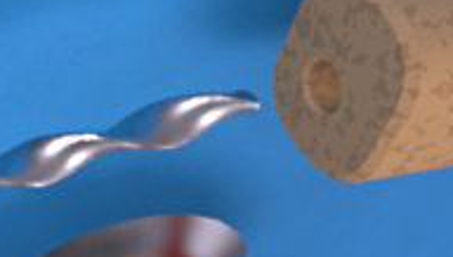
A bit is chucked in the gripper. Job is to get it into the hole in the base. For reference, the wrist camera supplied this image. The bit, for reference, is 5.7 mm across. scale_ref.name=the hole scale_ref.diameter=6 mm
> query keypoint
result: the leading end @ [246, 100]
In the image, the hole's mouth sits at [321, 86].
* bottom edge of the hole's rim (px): [326, 112]
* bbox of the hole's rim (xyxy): [304, 61, 339, 112]
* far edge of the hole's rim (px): [305, 89]
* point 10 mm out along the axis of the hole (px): [233, 102]
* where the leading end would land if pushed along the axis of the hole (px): [346, 82]
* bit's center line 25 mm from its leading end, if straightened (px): [22, 140]

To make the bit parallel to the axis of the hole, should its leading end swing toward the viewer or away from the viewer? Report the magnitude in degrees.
away, 7 degrees

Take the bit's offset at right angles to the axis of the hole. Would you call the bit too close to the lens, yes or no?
Yes

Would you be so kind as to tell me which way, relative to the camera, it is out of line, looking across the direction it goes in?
Toward the camera

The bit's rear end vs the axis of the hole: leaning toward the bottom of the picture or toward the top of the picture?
down
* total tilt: 10 degrees
